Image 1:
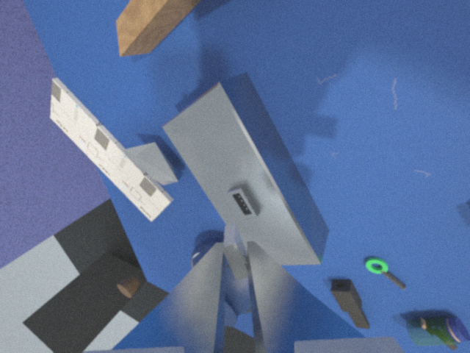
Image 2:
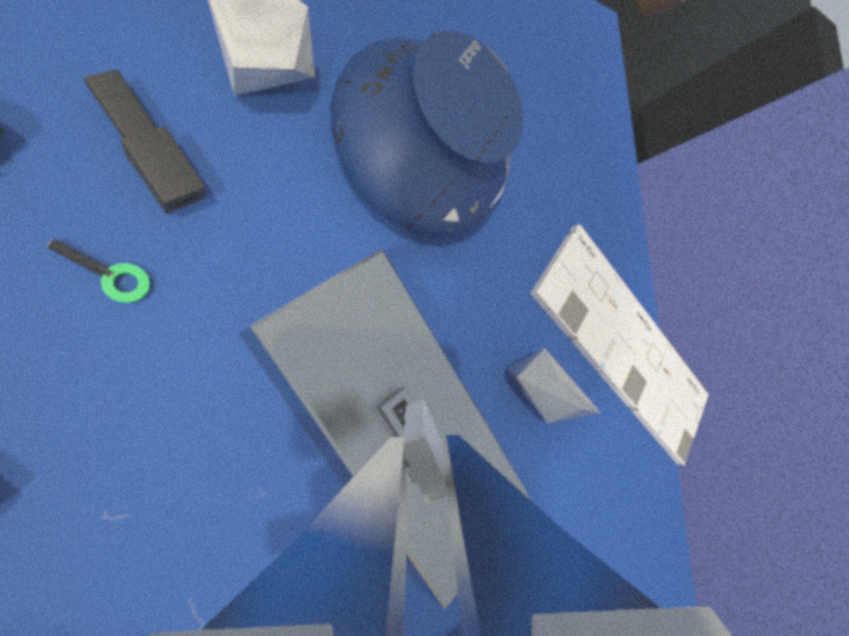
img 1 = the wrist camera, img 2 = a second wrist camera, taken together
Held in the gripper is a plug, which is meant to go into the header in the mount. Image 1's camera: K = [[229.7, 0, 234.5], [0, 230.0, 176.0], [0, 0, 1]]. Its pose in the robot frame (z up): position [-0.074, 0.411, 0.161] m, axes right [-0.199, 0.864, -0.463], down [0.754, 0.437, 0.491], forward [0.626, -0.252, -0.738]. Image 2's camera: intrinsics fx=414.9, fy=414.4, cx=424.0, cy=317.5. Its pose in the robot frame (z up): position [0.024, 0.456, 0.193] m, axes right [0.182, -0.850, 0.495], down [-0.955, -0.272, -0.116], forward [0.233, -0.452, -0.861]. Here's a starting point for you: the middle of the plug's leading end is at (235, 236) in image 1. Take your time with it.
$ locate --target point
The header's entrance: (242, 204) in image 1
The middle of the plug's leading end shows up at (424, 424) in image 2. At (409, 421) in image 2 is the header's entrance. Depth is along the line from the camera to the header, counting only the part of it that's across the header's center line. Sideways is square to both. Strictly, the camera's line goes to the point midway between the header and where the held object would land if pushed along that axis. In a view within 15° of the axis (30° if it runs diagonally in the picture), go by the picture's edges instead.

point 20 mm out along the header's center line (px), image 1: (225, 226)
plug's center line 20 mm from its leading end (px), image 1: (235, 259)
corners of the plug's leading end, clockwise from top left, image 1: (224, 225), (234, 222), (245, 247), (235, 250)
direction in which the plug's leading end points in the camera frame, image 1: [-0.02, -0.23, 0.97]
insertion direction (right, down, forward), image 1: [0.46, -0.49, 0.74]
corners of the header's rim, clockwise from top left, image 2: (391, 408), (404, 397), (427, 434), (415, 445)
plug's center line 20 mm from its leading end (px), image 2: (425, 465)
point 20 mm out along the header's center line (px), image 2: (441, 428)
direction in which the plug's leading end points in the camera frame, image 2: [-0.02, -0.23, 0.97]
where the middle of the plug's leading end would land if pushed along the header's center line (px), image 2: (390, 417)
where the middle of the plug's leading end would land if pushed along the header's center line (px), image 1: (252, 210)
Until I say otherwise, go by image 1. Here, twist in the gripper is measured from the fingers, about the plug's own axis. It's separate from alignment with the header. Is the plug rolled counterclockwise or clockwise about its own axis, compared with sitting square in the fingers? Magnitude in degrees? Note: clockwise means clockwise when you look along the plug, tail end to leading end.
counterclockwise, 19.4°
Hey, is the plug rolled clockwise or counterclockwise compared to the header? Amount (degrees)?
clockwise, 8.2°
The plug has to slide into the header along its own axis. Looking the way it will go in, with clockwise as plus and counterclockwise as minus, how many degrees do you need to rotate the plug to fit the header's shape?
-8.2°
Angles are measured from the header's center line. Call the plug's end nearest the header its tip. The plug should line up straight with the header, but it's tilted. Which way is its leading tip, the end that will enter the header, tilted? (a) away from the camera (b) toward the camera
a
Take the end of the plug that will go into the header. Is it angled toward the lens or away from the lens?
Away from the lens
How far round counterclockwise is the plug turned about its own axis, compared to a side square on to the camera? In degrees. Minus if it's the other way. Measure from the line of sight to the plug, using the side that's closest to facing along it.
+19.4
